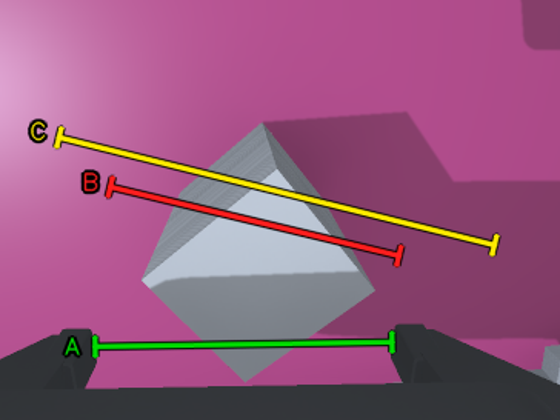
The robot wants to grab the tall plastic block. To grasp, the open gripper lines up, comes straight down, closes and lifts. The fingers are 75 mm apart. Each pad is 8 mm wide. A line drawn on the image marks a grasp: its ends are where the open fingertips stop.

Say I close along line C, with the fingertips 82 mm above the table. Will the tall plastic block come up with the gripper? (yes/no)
no
